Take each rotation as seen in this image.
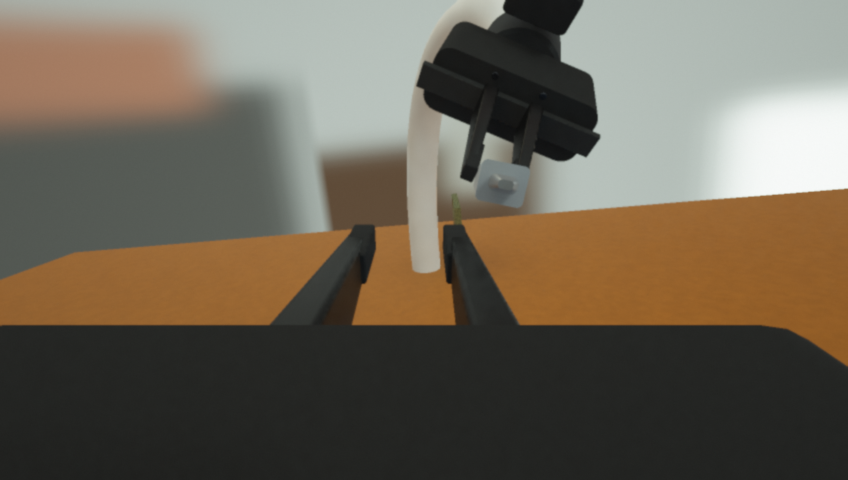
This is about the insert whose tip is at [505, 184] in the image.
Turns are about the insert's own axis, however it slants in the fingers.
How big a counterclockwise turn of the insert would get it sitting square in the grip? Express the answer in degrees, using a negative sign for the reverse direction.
-11

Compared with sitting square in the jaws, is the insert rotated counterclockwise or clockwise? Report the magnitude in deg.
Counterclockwise, 11°
